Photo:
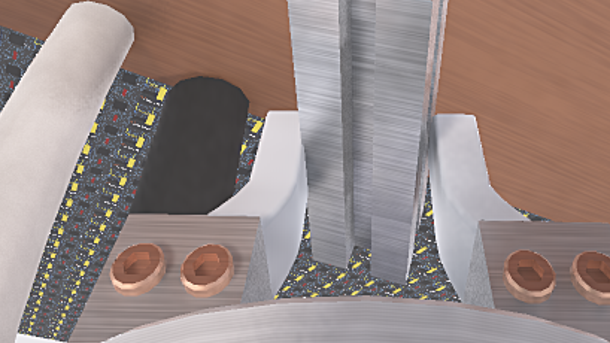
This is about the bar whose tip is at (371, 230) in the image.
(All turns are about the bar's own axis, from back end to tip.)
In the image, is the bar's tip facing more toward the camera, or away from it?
away
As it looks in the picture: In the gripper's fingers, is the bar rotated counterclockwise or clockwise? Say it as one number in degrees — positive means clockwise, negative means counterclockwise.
14.8
